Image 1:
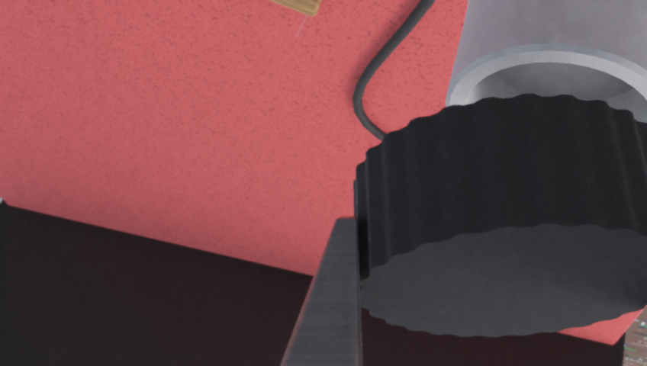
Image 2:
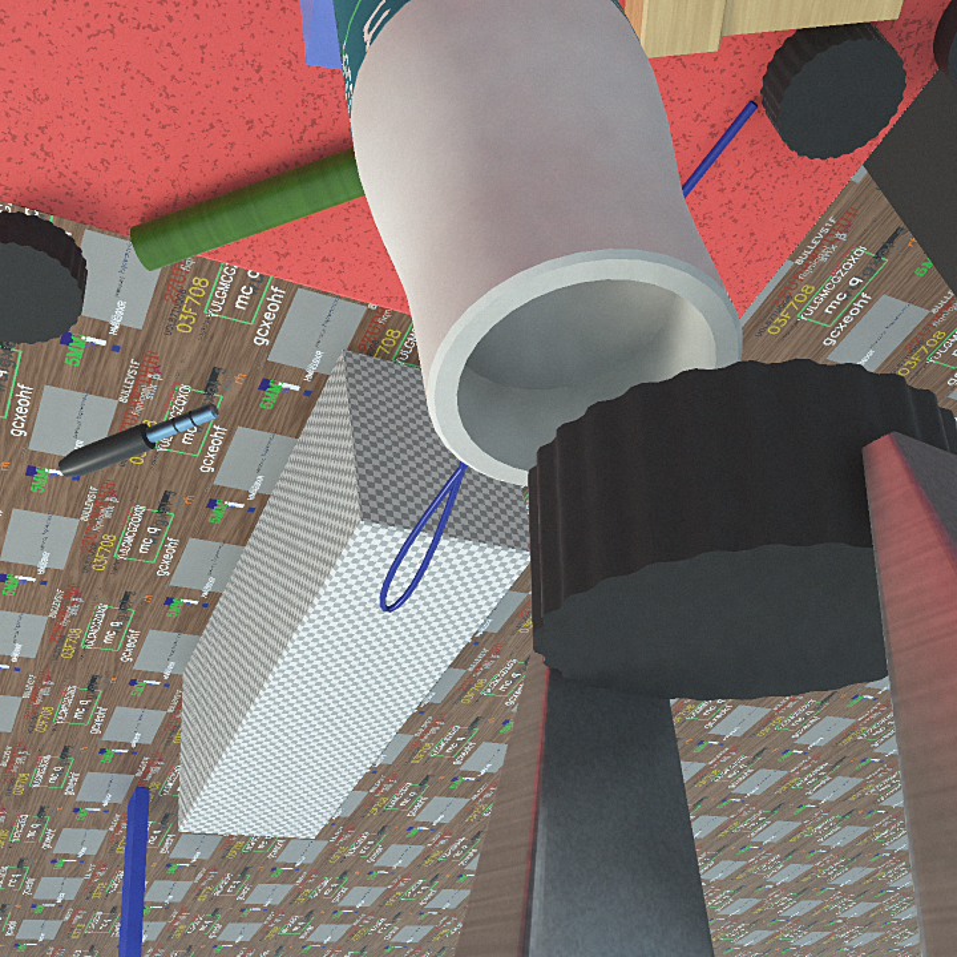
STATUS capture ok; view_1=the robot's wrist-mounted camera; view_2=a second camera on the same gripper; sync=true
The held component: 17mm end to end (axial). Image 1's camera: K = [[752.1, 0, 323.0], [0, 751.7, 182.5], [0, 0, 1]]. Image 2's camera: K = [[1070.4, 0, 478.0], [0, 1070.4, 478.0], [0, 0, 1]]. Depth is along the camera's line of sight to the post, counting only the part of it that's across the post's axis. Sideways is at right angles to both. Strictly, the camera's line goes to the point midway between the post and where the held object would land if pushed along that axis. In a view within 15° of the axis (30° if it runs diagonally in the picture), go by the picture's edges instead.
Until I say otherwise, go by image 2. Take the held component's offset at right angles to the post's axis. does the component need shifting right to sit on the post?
no
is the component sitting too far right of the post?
yes
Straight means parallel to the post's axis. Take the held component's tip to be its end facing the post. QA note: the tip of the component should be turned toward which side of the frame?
Left
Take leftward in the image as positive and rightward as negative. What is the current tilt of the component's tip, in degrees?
-13°
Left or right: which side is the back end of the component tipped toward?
Left
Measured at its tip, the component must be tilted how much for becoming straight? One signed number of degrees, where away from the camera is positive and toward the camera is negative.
+10°
